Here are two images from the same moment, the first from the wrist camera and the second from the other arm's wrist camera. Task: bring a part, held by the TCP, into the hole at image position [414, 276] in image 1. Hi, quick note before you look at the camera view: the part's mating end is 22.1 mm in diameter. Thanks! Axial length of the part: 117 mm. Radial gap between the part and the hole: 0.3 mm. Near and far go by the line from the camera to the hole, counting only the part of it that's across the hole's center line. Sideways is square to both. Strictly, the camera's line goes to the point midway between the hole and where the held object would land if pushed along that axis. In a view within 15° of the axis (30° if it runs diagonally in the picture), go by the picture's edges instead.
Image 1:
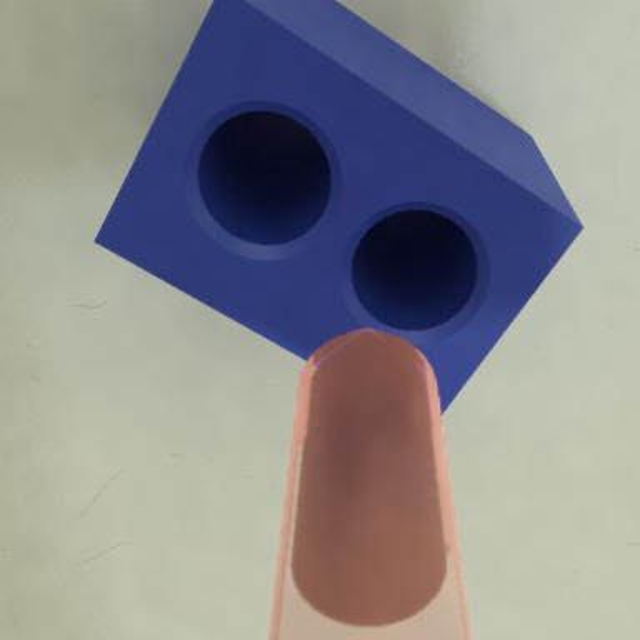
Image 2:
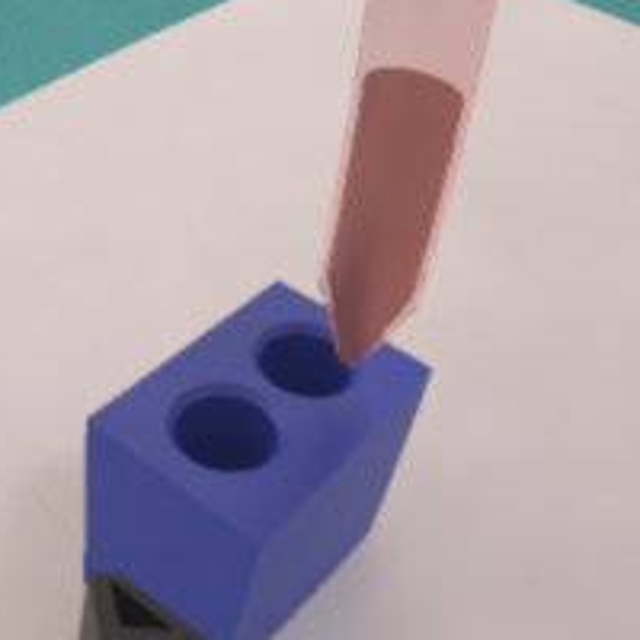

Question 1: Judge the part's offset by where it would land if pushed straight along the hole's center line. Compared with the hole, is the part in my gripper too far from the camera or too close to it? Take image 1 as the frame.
It's too far from the camera.
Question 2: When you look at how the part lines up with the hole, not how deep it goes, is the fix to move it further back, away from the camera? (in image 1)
No
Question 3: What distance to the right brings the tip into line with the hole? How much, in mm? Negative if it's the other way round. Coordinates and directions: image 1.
9.1
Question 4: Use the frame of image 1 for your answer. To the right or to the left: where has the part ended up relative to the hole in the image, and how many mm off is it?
To the left, 9.1 mm
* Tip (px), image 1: [367, 342]
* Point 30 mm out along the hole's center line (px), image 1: [423, 348]
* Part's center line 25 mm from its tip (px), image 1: [367, 411]
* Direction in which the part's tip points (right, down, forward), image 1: [-0.01, -0.55, 0.84]
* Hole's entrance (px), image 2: [307, 358]
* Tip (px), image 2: [350, 357]
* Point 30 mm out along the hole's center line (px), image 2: [330, 253]
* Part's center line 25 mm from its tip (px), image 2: [374, 265]
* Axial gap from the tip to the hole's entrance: 9.5 mm
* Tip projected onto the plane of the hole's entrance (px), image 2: [341, 388]
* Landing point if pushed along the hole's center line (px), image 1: [366, 321]
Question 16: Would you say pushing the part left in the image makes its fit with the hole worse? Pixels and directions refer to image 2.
No
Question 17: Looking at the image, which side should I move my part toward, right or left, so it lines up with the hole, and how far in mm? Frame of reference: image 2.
Left, 9.6 mm
